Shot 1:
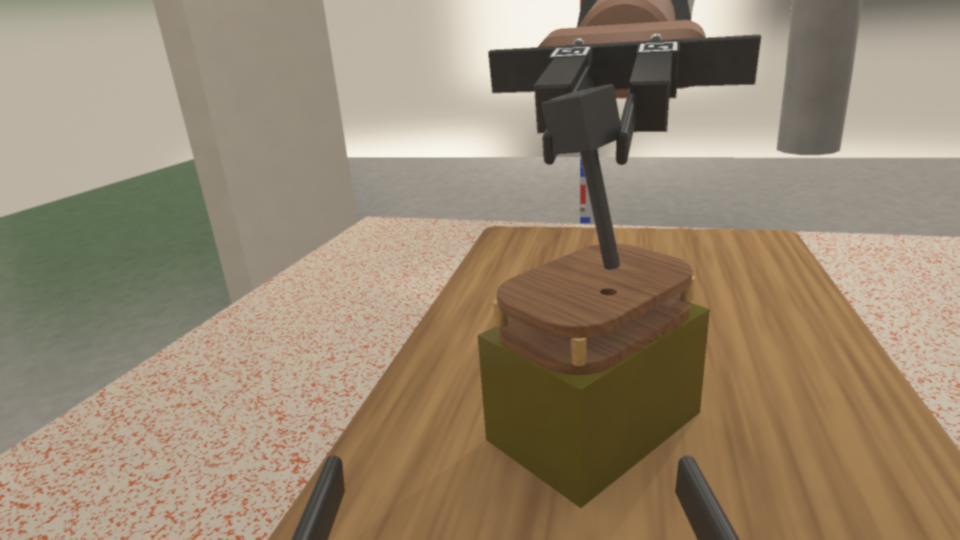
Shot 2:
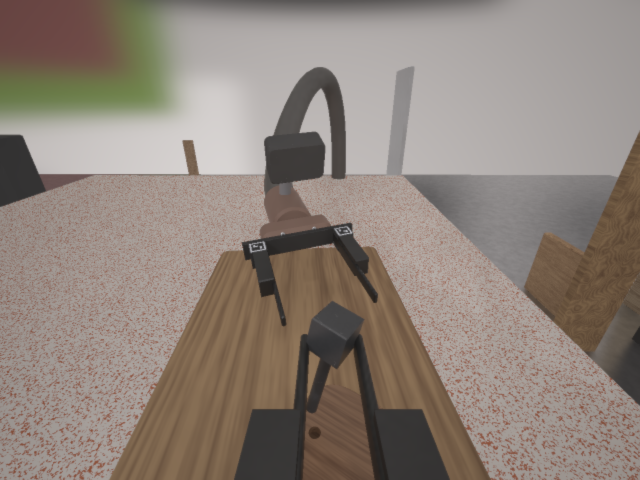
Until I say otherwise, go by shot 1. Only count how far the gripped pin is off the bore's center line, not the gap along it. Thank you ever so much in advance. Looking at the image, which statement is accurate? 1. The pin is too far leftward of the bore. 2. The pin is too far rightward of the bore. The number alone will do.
2
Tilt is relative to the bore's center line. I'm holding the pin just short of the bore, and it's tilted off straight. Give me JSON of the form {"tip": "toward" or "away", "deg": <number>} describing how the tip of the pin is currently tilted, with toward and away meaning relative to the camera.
{"tip": "toward", "deg": 1.7}
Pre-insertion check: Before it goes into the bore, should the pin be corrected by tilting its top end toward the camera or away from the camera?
Its top end should be tilted 1.7° toward the camera.
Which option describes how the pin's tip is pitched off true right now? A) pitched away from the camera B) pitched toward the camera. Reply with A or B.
B
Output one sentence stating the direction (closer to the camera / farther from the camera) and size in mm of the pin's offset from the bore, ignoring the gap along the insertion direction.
The pin is 4.8 mm closer to the camera.
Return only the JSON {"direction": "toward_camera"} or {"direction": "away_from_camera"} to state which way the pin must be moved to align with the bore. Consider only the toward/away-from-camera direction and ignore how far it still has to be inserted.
{"direction": "away_from_camera"}
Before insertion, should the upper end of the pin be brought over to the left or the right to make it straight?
right
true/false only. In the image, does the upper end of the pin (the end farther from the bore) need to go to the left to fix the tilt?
false
